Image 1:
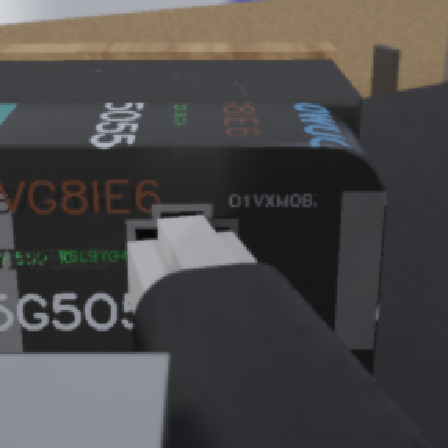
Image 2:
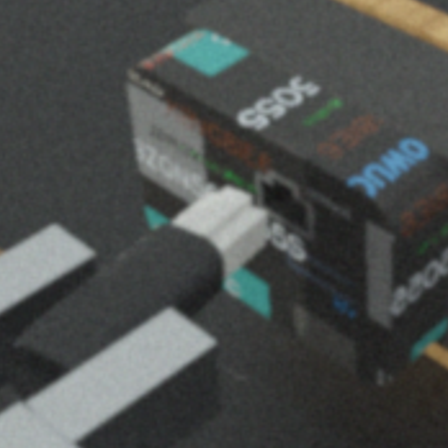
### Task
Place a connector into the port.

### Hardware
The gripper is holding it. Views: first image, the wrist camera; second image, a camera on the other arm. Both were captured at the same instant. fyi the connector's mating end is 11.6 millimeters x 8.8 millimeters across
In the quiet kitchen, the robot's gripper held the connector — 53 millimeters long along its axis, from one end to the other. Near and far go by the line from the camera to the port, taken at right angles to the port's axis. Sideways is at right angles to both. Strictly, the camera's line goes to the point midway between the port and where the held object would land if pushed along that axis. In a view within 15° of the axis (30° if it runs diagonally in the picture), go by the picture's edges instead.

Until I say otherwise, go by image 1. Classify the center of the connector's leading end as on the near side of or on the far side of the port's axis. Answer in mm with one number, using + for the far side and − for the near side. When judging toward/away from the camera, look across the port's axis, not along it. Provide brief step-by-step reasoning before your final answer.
Image 1: tip at (181, 265), port at (182, 252)
Image 2: tip at (238, 216), port at (284, 206)
Let g be the gap along the axis, d the offset away from image 1's camera, and s the offset to the right in image 1
s ≈ -0.1 mm
In image 1 it looks 1.4 mm out along the axis: 0.51 g + 0.86 d = 1.4
In image 2 it looks 7.6 mm out along the axis: 0.85 g + 0.42 d - 0.31 s = 7.6
Solving: g = 11.5 mm, d = -5.2 mm
=> -5.2
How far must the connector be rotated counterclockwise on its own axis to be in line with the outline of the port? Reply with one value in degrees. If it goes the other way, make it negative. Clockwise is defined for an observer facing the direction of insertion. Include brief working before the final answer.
Across its tip, its midline runs from (128, 271) to (231, 259)
Matched to the port, that would run from (128, 271) to (231, 259)
So it's rolled about 0°
=> 0
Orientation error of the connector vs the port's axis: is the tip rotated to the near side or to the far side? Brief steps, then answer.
Tip at (181, 265)
20 mm back along its center line: (230, 360)
If it were straight, that would be at (175, 400)
The difference has a component of 35.4 px to the near side
At about 10.47 px/mm, that's 35.4 / 10.47 = 3.4 mm
Its tail end leans asin(3.4 / 20) = 10° that way, so its tip points to the far side
=> Far side
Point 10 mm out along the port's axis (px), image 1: (180, 298)
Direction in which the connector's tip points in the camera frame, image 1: [-0.24, -0.10, 0.97]
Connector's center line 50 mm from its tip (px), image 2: (56, 371)
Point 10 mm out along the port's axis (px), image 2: (245, 233)
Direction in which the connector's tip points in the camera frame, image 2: [0.51, -0.44, 0.74]
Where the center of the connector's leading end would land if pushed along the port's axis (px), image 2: (283, 185)
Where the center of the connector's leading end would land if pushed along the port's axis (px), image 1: (183, 215)
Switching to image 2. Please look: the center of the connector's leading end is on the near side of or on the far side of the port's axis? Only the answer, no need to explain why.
Near side
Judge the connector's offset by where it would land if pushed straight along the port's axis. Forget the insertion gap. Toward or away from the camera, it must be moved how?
Away from the camera
